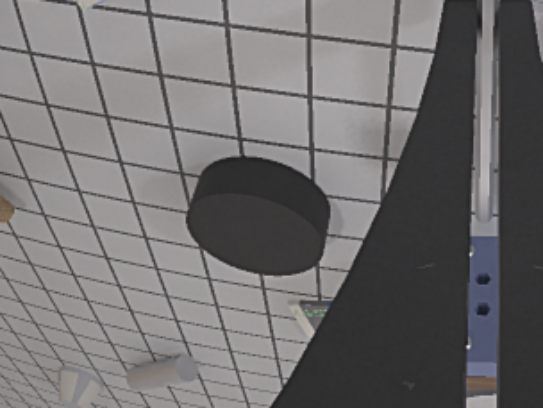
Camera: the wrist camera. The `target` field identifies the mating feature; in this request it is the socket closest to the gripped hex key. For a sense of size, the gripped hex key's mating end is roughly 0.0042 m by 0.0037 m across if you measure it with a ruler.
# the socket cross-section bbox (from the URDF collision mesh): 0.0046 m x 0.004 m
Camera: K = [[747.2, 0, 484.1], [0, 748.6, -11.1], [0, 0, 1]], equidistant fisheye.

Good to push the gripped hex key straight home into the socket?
Yes. It's lined up and straight, so slide it straight in.

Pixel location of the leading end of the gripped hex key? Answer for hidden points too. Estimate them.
(483, 217)

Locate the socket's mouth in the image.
(482, 278)

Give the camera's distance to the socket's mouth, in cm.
21.0 cm

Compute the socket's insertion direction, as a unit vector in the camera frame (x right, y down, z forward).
[-0.01, 0.81, 0.59]

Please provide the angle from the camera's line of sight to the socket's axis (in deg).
31.6 degrees

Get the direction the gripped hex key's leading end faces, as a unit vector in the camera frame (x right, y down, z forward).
[-0.01, 0.81, 0.59]

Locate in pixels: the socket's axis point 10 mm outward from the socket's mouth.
(483, 259)

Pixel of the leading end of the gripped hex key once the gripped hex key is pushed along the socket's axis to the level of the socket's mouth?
(482, 279)
